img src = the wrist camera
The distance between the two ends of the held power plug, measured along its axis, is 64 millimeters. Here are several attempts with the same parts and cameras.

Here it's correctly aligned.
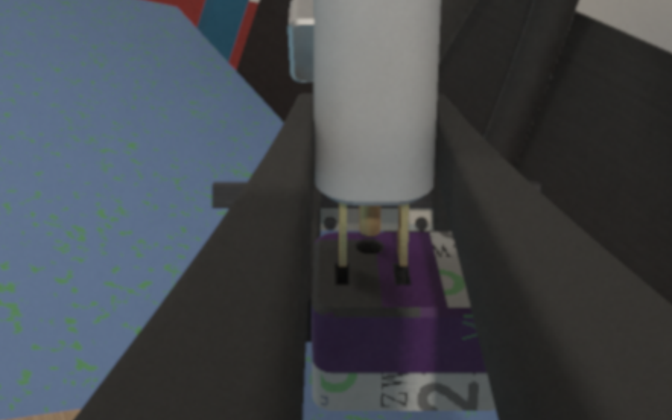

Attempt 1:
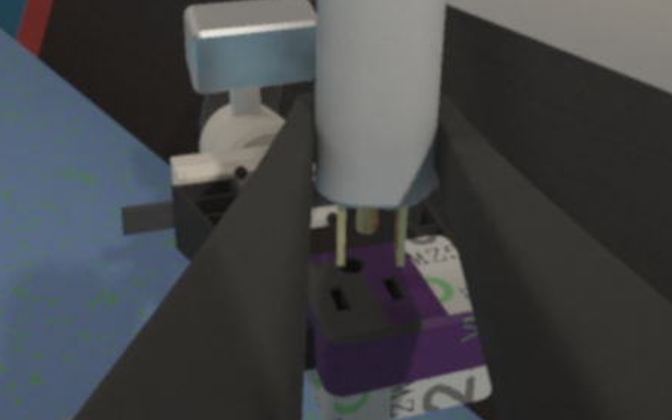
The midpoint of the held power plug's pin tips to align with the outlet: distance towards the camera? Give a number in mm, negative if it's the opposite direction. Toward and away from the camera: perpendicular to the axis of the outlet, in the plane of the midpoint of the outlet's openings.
-2.3
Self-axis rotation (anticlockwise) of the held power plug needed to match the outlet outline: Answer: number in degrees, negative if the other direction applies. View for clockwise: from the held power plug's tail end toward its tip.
+16
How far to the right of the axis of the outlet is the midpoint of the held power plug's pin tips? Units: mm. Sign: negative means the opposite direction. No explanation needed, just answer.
+1.7
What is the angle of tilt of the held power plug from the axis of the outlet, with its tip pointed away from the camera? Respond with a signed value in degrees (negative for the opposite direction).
0
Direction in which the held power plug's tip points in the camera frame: [-0.02, 0.95, 0.30]
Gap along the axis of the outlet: 10.8 mm

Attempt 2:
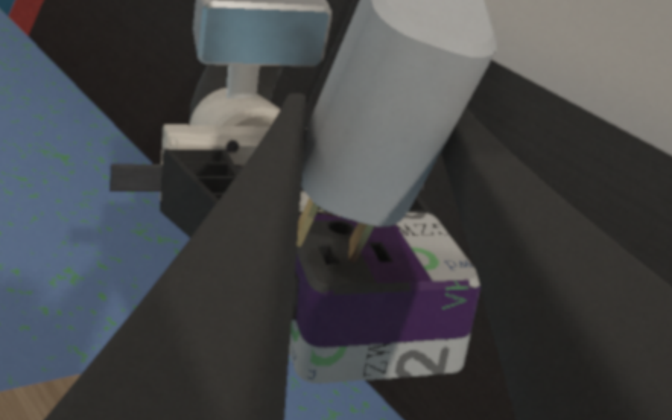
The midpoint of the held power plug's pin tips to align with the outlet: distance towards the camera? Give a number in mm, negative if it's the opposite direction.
-2.1
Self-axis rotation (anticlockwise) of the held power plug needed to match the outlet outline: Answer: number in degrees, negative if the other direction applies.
+16
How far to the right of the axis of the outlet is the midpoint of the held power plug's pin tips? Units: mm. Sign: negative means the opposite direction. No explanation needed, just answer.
-5.4
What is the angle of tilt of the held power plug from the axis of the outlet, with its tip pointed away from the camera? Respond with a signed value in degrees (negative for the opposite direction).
+14
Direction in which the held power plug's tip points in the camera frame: [-0.33, 0.81, 0.49]
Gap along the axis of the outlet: 3.5 mm

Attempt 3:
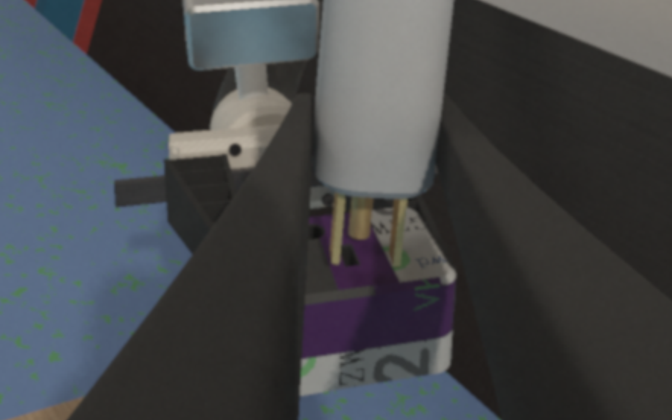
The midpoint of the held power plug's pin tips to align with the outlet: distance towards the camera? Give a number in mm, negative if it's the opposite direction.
-5.4
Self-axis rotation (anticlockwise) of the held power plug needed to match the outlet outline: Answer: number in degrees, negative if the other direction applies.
+9
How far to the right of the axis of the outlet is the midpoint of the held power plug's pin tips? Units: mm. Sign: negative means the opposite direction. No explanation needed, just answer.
+10.2
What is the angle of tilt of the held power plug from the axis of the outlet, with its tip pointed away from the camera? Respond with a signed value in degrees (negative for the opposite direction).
-7
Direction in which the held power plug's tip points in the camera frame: [-0.08, 0.98, 0.17]
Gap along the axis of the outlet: 3.0 mm

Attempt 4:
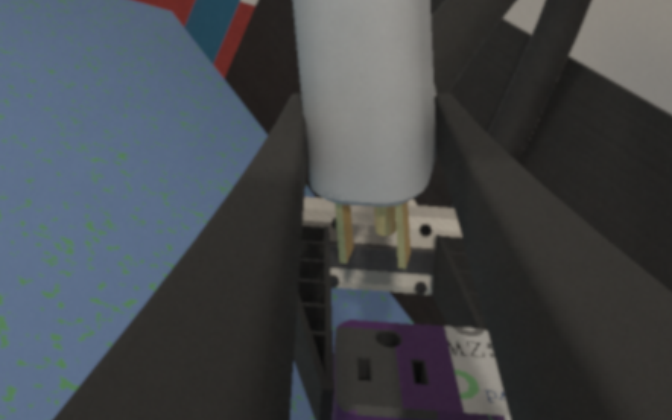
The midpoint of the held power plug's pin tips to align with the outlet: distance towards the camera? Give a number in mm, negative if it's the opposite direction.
-3.6
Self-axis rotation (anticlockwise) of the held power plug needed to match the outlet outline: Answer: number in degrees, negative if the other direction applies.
+16
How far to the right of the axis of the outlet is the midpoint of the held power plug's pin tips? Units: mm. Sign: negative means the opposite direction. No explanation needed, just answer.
-5.1
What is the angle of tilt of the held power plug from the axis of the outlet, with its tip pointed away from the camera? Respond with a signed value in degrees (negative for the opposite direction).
+2
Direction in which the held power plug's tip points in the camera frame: [0.08, 0.96, 0.27]
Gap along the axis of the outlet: 29.9 mm

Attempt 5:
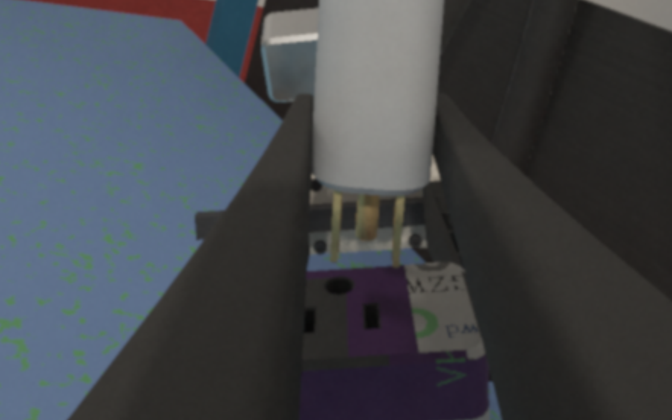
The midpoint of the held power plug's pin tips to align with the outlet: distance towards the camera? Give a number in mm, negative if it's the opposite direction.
+8.3
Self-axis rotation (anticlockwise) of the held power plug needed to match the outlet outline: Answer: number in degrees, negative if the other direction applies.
+4
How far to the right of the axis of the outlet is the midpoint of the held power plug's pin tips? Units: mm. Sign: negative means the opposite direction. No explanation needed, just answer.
+6.3
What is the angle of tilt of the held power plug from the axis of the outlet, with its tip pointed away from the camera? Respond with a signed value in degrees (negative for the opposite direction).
-7
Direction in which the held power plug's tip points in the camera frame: [-0.05, 0.99, 0.14]
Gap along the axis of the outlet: 6.9 mm

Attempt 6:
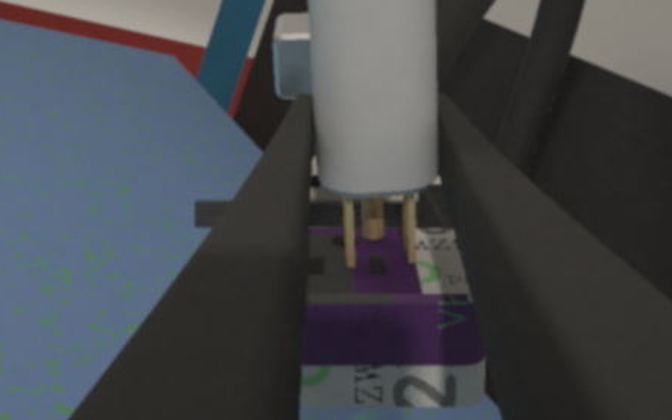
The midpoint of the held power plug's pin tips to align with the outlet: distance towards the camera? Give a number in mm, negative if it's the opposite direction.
+0.5
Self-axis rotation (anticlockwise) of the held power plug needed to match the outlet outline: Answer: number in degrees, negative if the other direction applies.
-4
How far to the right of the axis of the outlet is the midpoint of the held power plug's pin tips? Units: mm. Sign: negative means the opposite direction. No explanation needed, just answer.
+6.6
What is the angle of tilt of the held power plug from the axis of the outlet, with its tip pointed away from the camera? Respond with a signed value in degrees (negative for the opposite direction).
-1
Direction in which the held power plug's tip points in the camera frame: [0.04, 0.98, 0.17]
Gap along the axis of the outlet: 0.9 mm
